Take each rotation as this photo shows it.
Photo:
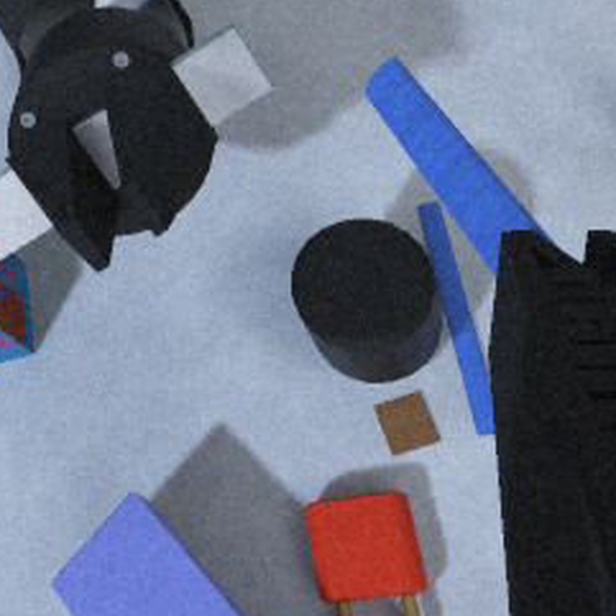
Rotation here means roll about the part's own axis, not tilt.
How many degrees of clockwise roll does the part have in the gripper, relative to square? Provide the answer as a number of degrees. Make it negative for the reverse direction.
32
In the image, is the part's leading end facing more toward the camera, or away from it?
away
